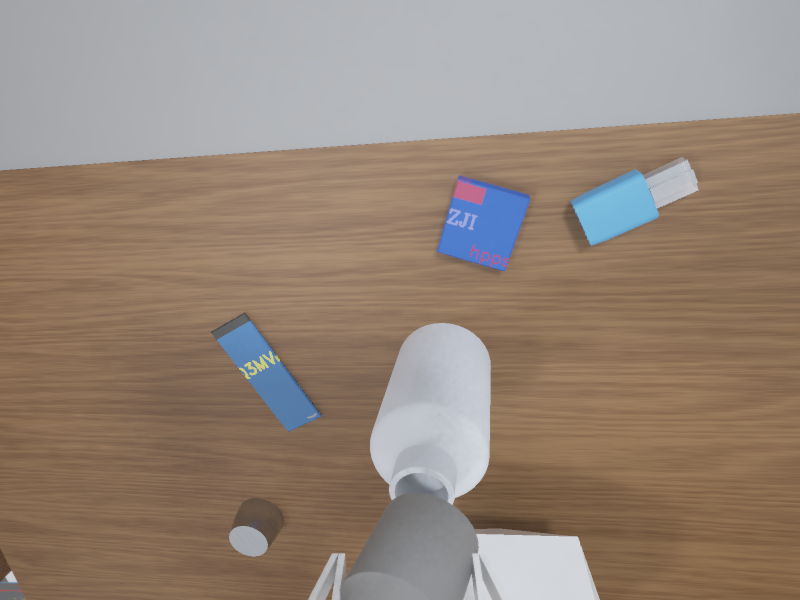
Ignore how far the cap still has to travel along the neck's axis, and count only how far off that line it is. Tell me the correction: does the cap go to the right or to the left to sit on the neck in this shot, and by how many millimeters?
To the left, 4 millimeters
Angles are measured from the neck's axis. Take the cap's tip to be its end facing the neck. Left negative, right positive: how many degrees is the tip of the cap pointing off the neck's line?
12°
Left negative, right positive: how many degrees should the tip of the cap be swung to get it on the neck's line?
-12°
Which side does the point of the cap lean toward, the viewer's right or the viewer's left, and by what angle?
The viewer's right, 12°
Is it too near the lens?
Yes
